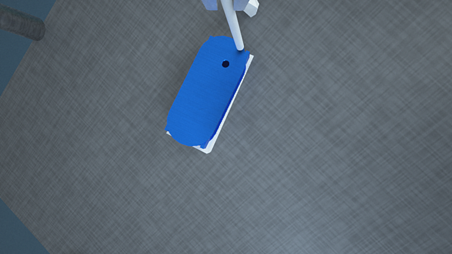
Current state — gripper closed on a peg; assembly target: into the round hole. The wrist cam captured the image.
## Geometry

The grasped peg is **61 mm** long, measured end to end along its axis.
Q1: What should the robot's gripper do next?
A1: Swing the peg's tail end 7 deg right, pivoting on its leading end. Shift the peg 12.7 mm left and 10.0 mm closer to the camera. Then guide it straight in.
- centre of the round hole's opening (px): [225, 63]
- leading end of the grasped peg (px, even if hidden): [240, 47]
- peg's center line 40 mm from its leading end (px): [230, 12]
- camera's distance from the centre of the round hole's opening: 14.6 cm
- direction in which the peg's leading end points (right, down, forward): [0.22, 0.04, 0.98]
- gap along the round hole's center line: 2.4 mm
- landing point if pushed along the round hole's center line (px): [240, 48]
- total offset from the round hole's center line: 16.1 mm
